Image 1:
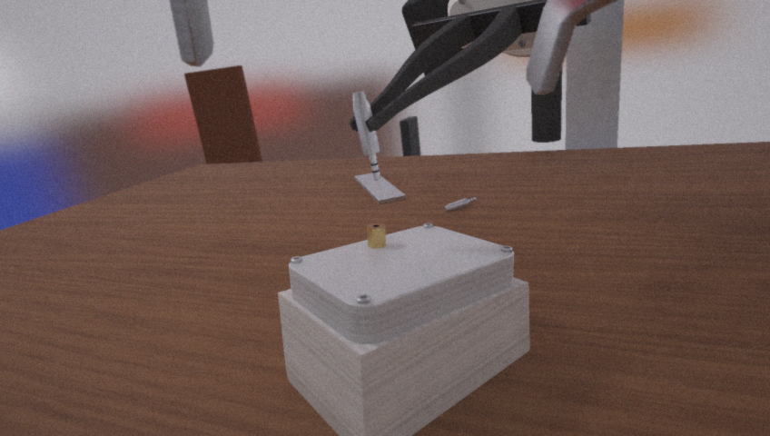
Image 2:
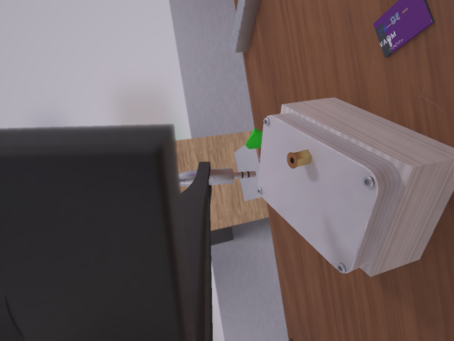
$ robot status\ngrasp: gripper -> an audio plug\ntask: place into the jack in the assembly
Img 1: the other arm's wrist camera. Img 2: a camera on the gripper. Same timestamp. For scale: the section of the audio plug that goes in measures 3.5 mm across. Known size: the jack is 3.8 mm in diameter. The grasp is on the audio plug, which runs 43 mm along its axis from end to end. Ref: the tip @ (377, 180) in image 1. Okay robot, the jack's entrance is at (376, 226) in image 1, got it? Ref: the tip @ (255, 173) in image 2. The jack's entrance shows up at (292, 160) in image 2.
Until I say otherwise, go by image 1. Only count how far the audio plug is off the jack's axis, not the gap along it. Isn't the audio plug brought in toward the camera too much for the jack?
Yes
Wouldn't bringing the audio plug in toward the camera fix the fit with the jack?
No
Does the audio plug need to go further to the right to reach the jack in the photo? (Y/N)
N
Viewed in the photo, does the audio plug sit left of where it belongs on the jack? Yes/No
No
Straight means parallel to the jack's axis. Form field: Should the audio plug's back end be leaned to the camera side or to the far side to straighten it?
The back end should be leaned 2° to the far side.
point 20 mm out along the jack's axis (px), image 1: (374, 188)
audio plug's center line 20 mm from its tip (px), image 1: (369, 140)
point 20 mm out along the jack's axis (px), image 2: (263, 167)
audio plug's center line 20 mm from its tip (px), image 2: (220, 176)
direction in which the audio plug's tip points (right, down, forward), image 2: [0.94, -0.06, 0.32]
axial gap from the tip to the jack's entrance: 24.6 mm
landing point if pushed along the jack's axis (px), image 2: (291, 165)
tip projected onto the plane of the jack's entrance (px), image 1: (379, 227)
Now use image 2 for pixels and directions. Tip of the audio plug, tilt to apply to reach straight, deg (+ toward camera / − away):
-5°
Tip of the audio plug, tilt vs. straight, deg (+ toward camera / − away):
5°
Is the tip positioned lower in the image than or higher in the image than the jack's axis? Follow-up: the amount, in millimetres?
2.5 mm lower
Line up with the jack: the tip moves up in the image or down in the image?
up
